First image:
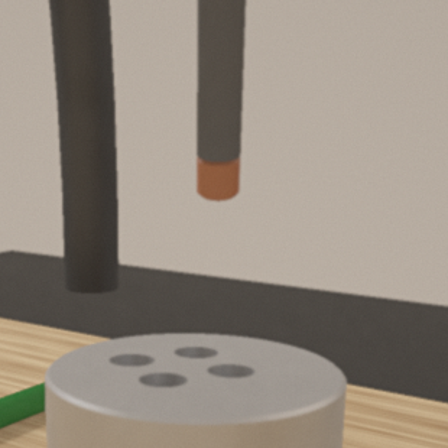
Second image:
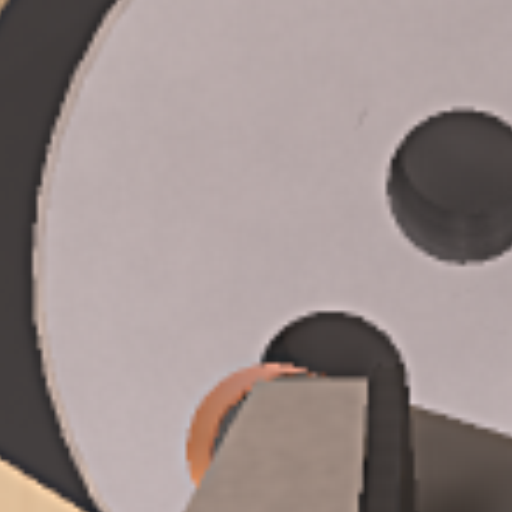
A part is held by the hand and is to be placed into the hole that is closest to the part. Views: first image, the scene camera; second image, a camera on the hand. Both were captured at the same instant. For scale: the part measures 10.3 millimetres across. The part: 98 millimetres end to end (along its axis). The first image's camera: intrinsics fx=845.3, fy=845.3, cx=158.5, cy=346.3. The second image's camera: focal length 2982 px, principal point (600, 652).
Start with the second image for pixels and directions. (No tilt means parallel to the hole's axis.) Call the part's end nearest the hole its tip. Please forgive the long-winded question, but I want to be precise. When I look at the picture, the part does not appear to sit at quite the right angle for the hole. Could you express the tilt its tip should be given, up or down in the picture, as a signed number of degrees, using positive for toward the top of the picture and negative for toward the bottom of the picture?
+7°
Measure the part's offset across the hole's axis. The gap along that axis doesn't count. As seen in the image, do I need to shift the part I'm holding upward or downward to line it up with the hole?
downward
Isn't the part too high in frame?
Yes
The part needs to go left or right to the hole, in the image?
Right
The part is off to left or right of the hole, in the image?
Left
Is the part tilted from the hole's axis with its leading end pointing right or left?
left
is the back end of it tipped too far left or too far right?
right
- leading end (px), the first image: (217, 194)
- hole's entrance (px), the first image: (195, 352)
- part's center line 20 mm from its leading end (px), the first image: (219, 110)
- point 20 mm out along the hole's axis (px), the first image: (197, 273)
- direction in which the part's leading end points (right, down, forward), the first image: [0.02, 0.85, 0.53]
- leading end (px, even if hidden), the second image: (268, 447)
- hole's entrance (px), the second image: (332, 386)
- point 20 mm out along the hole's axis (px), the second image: (315, 445)
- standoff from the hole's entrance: 39.2 mm
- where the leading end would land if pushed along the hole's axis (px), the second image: (309, 330)
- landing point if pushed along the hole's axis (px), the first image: (213, 353)
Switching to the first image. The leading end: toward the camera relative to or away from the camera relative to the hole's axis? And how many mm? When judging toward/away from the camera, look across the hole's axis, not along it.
toward, 0.5 mm
